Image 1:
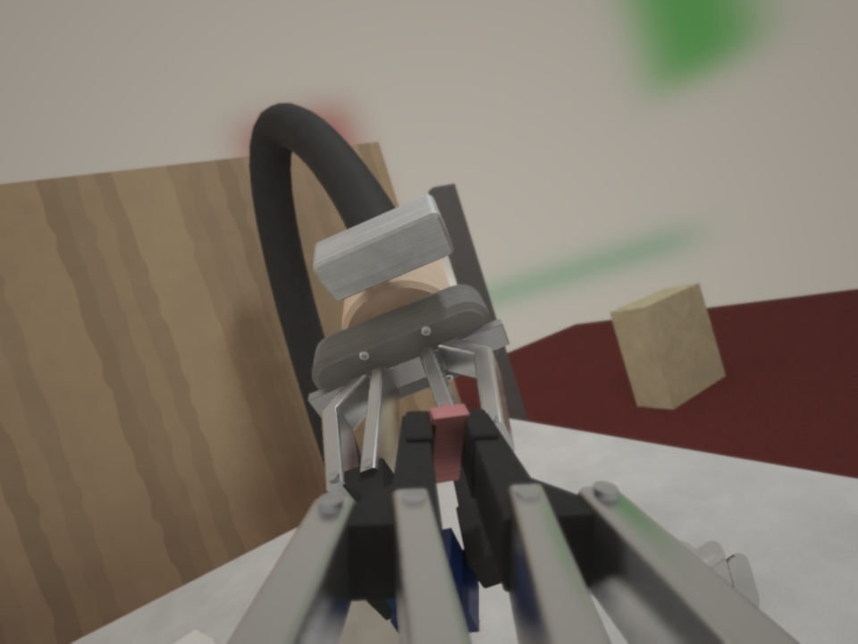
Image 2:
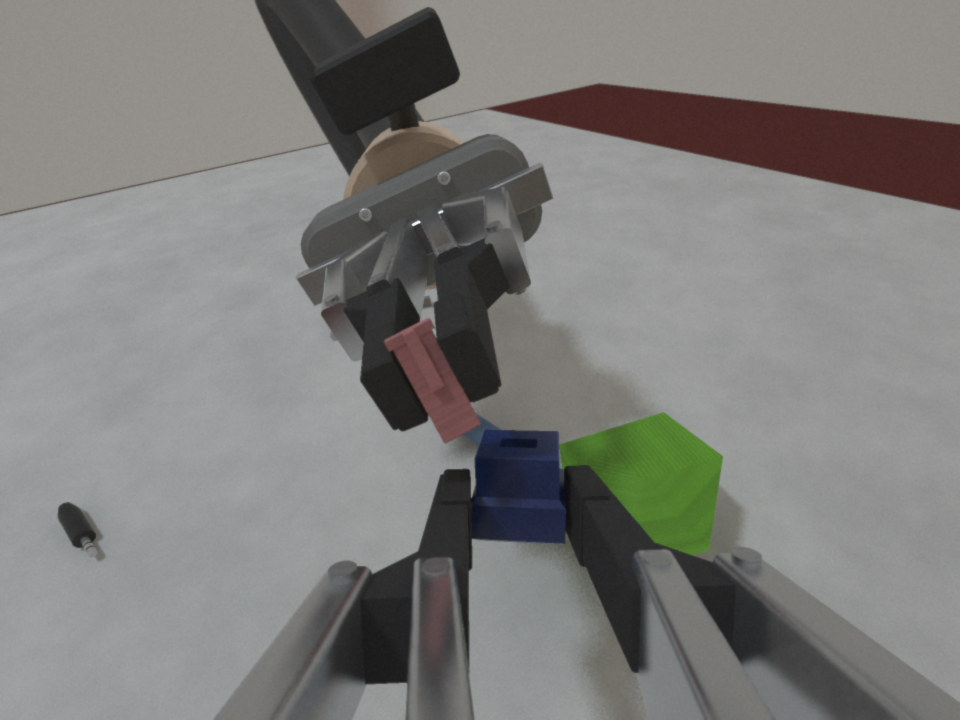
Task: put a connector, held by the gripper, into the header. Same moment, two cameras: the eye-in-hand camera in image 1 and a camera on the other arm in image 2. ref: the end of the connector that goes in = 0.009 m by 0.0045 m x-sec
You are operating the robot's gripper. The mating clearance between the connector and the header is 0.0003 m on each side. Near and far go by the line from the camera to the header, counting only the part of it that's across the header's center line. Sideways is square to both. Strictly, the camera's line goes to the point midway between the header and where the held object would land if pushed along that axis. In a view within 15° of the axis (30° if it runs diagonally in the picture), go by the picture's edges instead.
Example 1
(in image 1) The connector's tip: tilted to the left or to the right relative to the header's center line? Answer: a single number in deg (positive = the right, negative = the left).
-22
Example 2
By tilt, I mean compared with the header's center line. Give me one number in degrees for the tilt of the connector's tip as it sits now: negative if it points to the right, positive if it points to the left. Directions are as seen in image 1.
+22°
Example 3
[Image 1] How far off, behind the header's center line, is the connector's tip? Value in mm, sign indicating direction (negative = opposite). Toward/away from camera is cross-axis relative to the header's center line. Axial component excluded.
10
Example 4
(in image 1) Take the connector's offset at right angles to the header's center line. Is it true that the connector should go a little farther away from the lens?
No
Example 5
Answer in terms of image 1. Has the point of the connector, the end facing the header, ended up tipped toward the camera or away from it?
Away from it
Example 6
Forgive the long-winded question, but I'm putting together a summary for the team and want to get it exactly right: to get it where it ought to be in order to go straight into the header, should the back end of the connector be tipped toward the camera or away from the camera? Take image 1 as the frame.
Away
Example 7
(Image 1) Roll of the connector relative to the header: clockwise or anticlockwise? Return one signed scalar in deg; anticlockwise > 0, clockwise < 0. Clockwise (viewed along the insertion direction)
21
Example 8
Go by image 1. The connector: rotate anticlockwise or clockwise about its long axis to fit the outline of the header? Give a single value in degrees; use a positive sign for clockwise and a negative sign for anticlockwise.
21
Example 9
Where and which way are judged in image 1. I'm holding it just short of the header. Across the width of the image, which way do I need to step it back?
To the left.
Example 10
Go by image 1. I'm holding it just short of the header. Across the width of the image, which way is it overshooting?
To the right.
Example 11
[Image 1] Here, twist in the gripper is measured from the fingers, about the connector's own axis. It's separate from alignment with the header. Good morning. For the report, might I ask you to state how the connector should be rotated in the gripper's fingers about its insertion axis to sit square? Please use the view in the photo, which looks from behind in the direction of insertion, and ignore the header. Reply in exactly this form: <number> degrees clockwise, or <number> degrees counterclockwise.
12 degrees clockwise
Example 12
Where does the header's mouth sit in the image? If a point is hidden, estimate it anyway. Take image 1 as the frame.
(416, 557)
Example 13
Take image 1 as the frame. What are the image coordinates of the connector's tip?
(443, 477)
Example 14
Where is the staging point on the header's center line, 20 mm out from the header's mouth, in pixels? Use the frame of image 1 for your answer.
(389, 510)
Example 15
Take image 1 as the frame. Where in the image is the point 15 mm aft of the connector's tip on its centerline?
(446, 439)
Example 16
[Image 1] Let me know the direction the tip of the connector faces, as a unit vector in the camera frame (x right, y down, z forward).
[-0.06, 0.90, 0.44]
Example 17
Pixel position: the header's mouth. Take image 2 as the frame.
(518, 443)
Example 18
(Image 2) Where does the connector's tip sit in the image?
(461, 431)
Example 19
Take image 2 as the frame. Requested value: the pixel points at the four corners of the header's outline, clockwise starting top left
(501, 438), (537, 439), (536, 448), (499, 447)
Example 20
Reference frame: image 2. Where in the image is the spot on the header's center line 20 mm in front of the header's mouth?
(517, 368)
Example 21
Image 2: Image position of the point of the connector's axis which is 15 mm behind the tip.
(430, 372)
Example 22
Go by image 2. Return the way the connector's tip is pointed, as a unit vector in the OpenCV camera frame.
[0.44, 0.87, 0.23]
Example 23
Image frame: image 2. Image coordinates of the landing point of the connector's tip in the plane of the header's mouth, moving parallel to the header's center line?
(464, 475)
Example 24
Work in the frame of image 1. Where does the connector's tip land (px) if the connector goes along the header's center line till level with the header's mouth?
(454, 501)
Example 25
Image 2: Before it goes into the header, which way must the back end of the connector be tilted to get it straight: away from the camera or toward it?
The back end must be tilted 2° toward the camera.
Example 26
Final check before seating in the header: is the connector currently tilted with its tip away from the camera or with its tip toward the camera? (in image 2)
It is tilted with its tip 2° toward the camera.
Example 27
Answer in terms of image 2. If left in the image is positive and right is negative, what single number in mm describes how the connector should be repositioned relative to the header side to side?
-13 mm
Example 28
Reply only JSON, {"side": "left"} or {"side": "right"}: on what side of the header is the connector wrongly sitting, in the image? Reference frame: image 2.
{"side": "left"}
